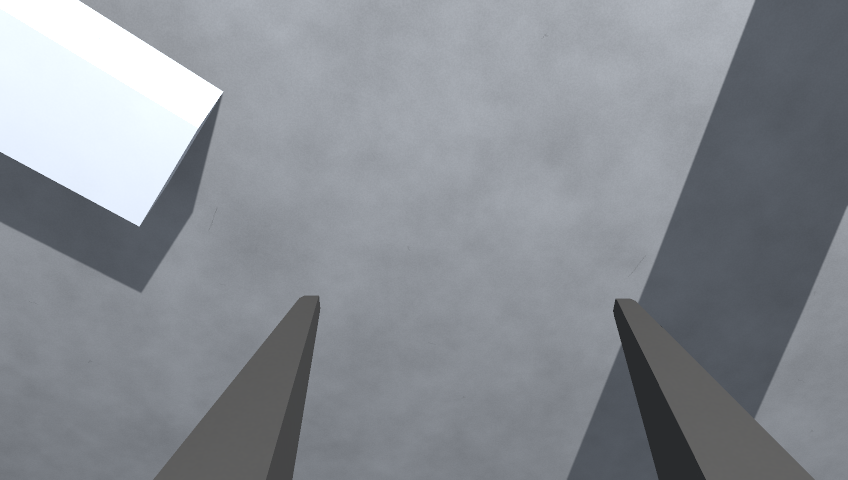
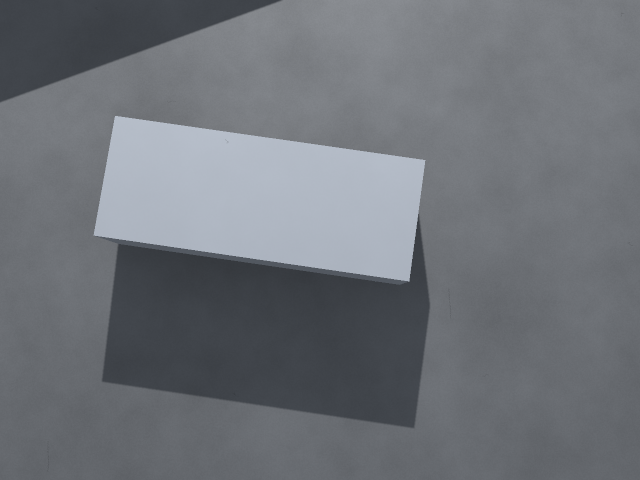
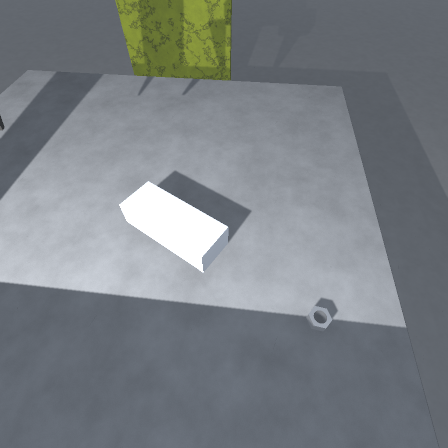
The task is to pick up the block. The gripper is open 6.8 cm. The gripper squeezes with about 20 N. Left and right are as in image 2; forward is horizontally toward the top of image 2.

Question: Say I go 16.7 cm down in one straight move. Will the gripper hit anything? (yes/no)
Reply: no
